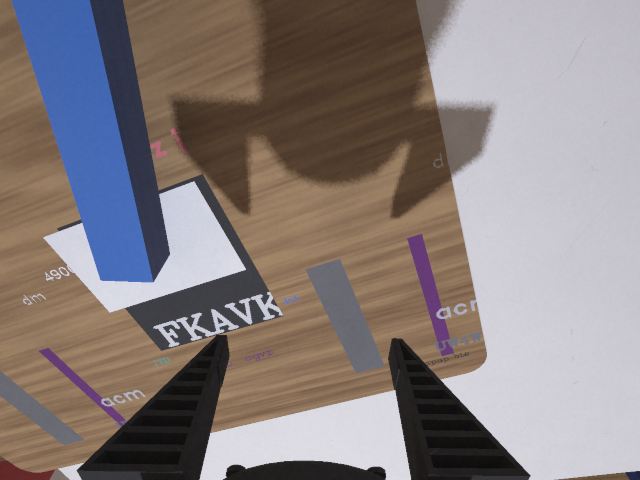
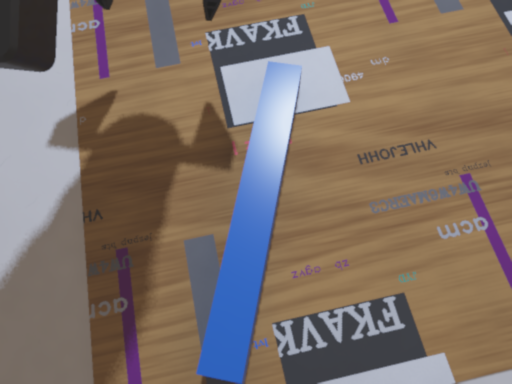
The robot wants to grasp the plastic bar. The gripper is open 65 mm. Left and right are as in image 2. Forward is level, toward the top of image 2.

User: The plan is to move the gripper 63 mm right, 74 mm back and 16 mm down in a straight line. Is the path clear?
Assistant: Yes
